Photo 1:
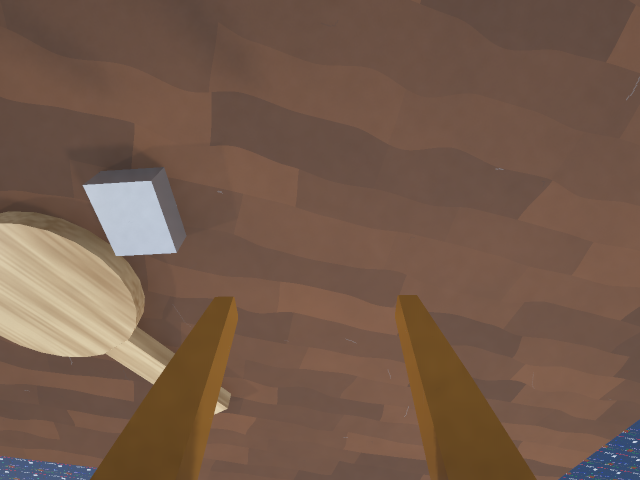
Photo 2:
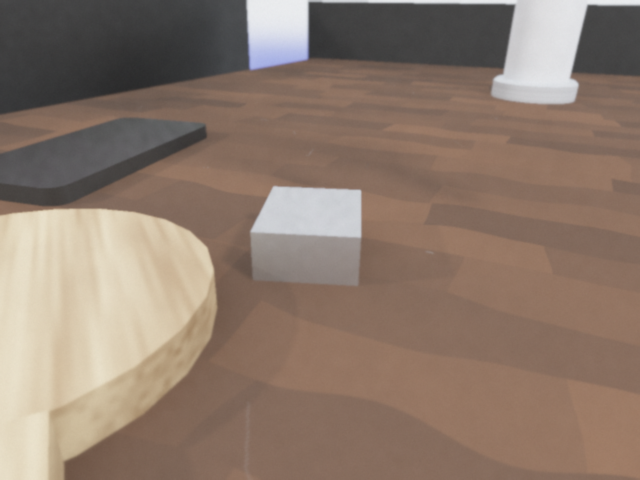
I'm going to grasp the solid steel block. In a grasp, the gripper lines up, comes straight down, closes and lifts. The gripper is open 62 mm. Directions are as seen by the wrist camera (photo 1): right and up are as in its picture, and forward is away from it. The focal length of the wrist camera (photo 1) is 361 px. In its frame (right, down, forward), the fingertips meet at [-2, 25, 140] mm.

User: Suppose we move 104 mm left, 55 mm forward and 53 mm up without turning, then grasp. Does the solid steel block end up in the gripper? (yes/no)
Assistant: yes

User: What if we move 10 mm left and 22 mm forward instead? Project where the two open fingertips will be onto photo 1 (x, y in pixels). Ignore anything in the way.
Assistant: [226, 297] and [364, 296]

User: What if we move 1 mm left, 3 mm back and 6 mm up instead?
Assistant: [231, 292] and [394, 291]

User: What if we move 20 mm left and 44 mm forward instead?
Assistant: [216, 290] and [337, 289]

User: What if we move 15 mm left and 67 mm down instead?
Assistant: [197, 479] and [356, 478]

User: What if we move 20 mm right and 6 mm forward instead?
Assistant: [290, 303] and [443, 302]

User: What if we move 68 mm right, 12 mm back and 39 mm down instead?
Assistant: [420, 422] and [597, 421]

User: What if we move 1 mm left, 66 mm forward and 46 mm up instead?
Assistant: [260, 204] and [369, 203]
